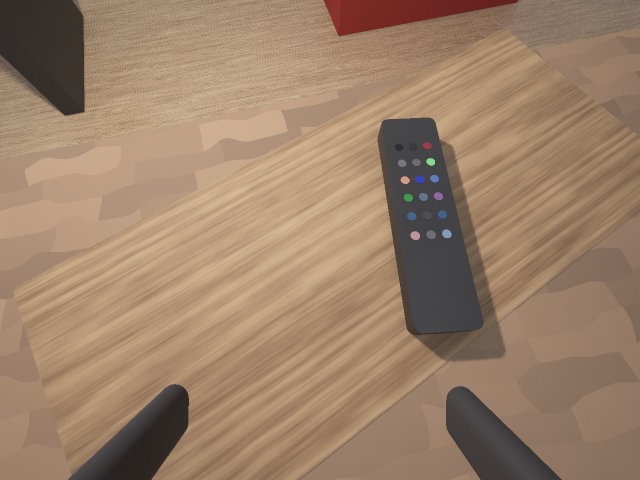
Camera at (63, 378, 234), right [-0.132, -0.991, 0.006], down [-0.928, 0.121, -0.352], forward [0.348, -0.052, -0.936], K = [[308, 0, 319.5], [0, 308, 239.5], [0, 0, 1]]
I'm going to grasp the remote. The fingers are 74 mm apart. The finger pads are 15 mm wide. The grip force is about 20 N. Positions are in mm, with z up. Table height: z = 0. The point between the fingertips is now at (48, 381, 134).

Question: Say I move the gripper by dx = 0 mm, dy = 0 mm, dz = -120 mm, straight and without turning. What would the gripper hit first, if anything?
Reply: Nothing

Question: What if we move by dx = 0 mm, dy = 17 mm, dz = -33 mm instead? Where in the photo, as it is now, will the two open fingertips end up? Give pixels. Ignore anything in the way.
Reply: (177, 402) and (370, 404)

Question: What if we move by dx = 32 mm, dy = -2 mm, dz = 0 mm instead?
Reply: (197, 299) and (426, 301)
